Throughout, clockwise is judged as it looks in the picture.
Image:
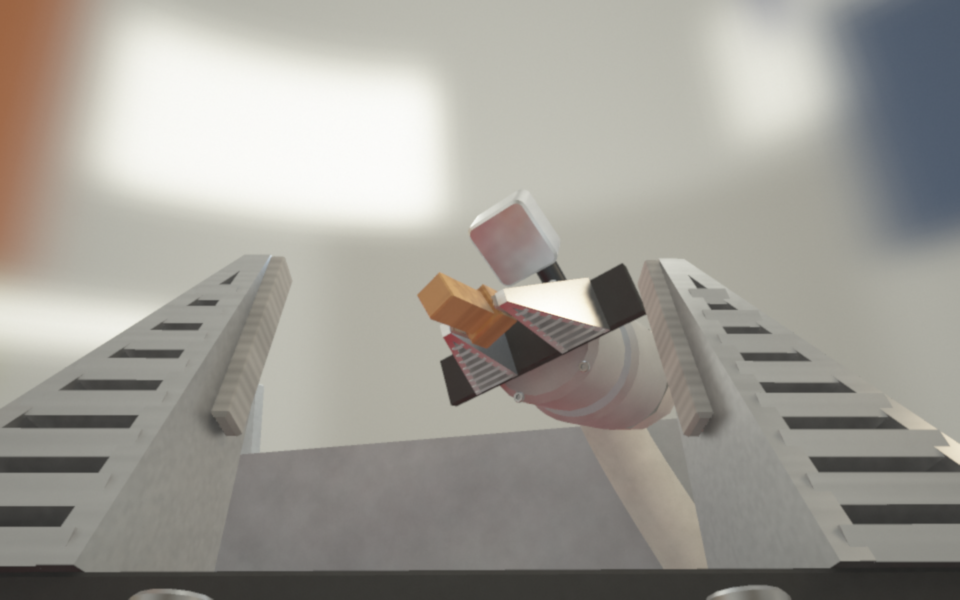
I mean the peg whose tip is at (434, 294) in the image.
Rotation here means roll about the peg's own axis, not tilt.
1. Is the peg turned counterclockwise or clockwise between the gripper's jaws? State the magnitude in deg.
Counterclockwise, 15°
